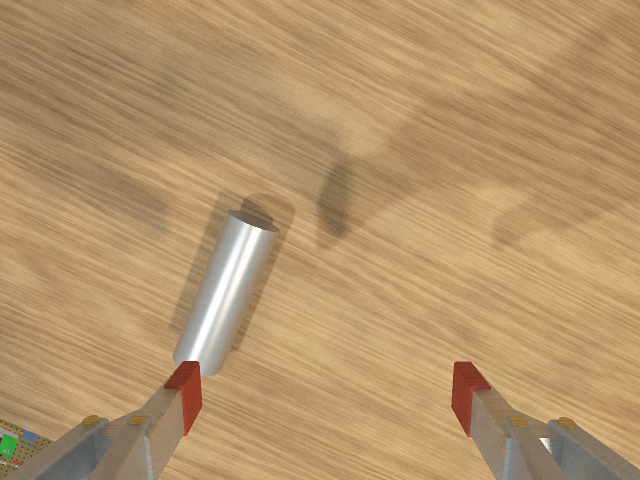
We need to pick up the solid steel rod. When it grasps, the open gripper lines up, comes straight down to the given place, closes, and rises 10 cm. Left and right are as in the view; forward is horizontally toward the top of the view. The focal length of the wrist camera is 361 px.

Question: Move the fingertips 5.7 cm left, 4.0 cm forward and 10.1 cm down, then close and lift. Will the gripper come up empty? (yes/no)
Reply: yes

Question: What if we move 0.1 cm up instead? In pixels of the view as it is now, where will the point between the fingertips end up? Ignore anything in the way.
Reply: (326, 386)

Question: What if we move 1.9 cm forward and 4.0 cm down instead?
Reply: (326, 310)

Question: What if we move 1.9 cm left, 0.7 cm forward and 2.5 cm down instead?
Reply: (288, 342)

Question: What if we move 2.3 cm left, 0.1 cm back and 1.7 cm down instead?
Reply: (278, 366)
